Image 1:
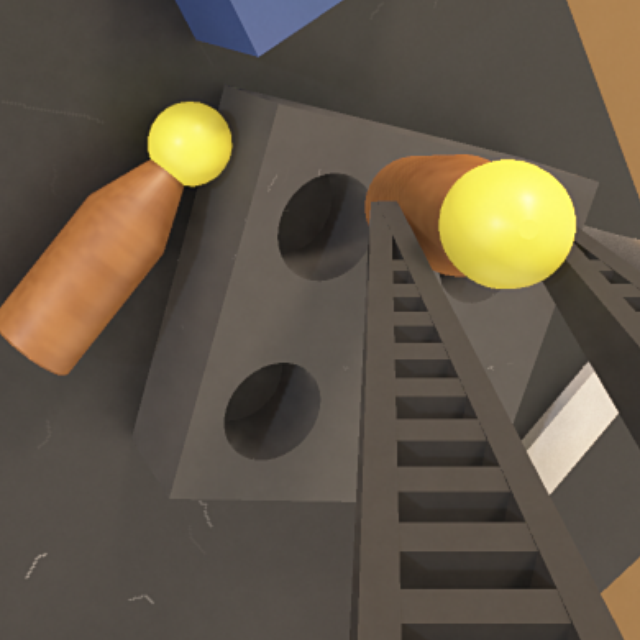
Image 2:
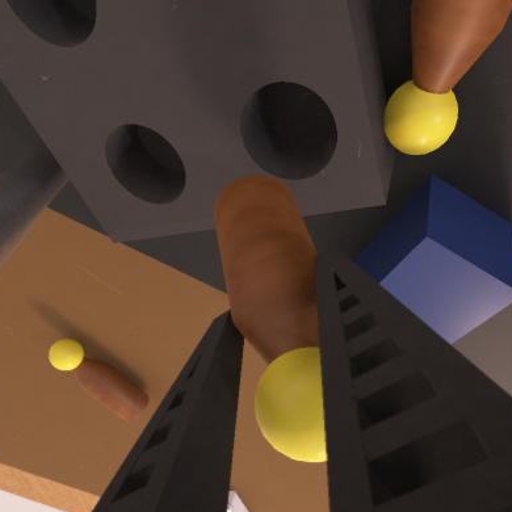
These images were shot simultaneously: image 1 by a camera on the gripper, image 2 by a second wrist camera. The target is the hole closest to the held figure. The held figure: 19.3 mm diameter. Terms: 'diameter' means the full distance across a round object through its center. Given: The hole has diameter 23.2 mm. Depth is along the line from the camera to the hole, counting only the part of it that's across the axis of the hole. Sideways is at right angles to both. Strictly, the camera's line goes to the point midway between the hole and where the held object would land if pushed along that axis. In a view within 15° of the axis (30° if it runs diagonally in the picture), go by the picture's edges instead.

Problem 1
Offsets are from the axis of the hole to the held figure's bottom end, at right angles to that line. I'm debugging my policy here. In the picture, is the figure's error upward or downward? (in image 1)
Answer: Upward

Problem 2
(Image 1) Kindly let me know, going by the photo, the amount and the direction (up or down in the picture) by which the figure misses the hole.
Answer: Up, 12 mm

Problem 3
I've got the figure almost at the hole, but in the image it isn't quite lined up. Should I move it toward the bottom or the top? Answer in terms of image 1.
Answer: bottom

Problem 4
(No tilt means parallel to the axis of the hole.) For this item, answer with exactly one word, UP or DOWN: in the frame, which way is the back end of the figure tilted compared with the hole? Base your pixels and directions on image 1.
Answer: UP

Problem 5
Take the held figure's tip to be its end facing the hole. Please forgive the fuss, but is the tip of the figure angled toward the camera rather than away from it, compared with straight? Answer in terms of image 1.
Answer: No

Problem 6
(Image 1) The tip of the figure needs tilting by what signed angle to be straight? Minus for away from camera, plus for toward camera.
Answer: +26°

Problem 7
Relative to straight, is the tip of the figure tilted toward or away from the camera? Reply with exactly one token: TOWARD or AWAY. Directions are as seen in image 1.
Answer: AWAY

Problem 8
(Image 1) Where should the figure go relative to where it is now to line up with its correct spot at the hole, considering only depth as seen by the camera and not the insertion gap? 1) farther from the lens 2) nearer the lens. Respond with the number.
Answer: 2

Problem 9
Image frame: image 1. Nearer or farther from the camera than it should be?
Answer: farther
